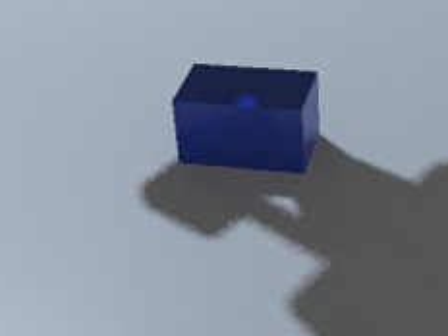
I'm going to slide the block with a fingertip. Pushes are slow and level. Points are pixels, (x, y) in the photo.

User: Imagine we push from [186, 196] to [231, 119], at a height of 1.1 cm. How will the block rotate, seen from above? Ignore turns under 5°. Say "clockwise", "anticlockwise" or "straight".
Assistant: clockwise
